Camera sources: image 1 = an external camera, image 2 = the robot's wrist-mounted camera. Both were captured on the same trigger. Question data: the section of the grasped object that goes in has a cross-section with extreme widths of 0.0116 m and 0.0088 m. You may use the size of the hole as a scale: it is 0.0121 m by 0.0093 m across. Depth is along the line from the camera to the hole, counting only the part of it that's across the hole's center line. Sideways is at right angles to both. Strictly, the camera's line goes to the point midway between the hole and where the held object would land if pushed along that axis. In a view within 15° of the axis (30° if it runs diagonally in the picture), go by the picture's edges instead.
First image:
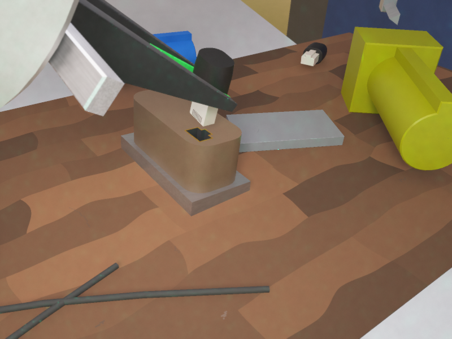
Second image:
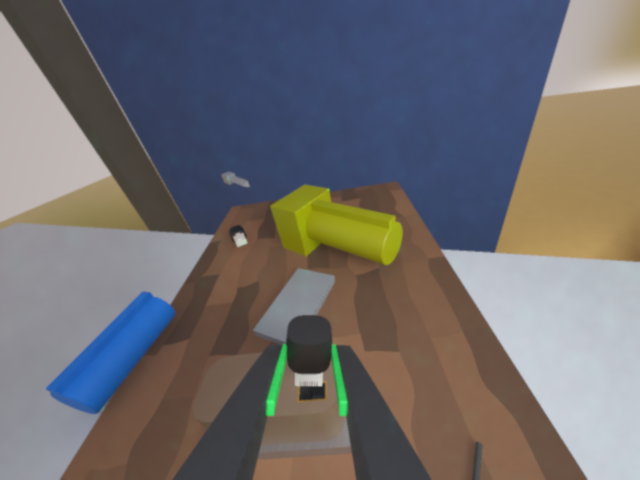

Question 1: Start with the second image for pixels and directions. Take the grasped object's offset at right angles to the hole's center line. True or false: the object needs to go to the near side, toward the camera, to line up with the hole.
True
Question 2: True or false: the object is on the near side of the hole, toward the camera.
False
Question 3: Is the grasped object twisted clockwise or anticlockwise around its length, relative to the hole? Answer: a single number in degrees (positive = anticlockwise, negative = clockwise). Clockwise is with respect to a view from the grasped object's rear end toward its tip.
1
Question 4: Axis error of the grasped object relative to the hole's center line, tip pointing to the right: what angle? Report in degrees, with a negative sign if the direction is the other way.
-11
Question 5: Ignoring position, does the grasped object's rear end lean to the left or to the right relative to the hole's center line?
Right
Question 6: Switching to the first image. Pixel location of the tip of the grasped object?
(201, 118)
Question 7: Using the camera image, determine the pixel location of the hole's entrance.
(198, 134)
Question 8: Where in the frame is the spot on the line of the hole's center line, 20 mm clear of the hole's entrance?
(201, 96)
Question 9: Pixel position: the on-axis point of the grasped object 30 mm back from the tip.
(215, 63)
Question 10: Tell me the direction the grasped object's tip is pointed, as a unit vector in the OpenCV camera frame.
[-0.23, 0.73, 0.64]
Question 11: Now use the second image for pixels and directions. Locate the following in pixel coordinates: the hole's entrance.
(312, 391)
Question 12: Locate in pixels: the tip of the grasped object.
(308, 378)
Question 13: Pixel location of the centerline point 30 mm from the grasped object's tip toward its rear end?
(309, 334)
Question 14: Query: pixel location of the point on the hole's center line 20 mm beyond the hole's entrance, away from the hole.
(303, 366)
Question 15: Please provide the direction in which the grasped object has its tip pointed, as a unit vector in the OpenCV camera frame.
[-0.03, 0.86, 0.51]
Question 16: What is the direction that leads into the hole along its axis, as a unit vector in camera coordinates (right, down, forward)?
[0.17, 0.84, 0.51]
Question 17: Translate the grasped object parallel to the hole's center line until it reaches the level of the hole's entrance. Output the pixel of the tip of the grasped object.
(312, 389)
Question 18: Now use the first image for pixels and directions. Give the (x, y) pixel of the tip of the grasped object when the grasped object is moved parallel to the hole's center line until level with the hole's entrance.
(200, 133)
